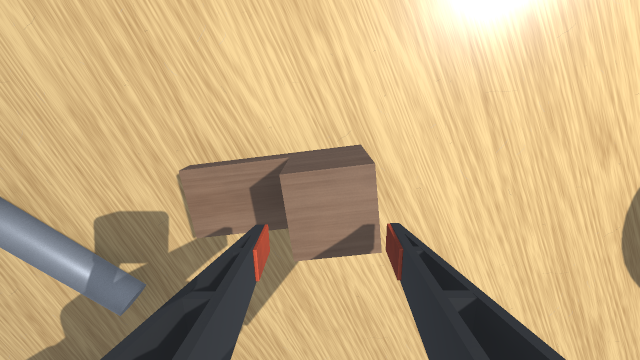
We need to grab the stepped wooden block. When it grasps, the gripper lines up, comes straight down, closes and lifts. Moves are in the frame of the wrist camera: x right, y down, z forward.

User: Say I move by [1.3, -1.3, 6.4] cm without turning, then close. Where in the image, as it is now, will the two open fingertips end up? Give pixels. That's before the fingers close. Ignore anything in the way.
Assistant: [302, 202] and [383, 201]

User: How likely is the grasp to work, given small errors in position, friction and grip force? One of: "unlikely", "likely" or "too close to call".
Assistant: unlikely
